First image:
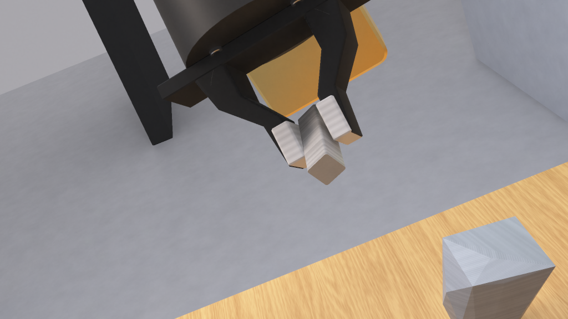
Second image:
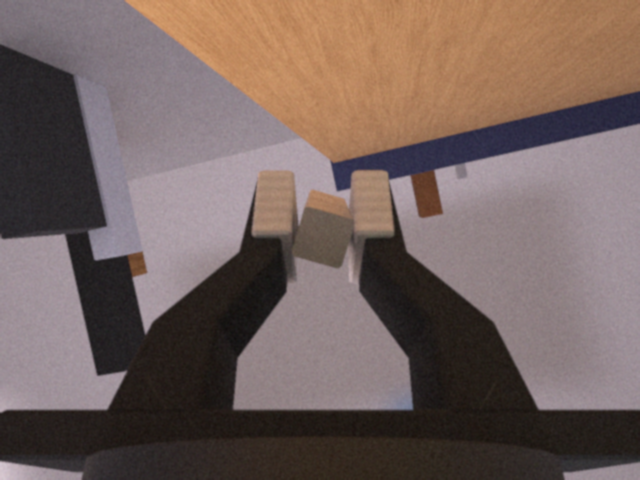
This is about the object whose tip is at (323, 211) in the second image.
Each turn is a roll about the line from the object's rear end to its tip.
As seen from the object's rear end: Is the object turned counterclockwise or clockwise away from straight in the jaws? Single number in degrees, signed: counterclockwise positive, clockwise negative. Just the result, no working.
-16
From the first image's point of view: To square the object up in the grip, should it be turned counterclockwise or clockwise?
Clockwise
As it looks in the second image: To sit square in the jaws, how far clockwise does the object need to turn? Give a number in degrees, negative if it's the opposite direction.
-16
